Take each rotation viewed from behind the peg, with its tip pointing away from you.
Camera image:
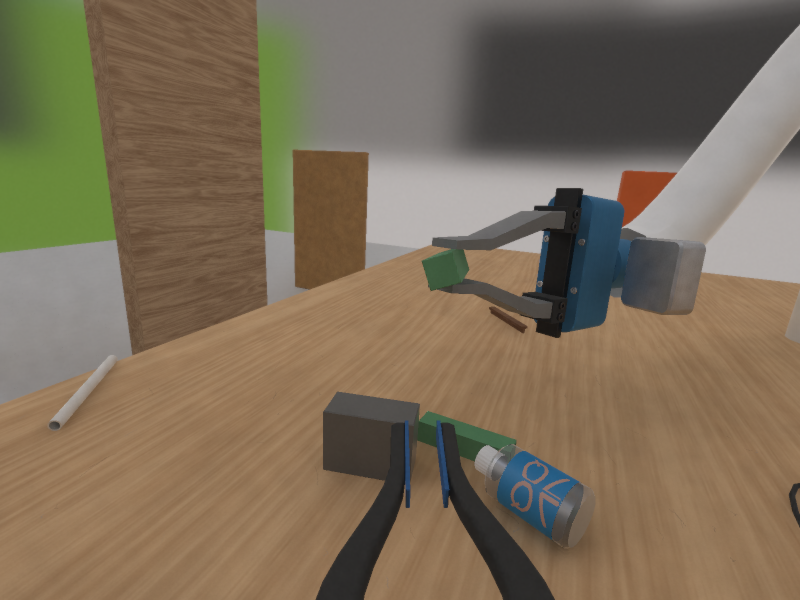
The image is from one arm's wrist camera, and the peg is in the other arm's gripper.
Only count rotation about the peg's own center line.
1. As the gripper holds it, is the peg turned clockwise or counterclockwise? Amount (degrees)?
Clockwise, 22°
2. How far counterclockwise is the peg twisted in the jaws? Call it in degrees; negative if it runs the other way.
-22
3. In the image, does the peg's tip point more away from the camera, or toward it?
Toward
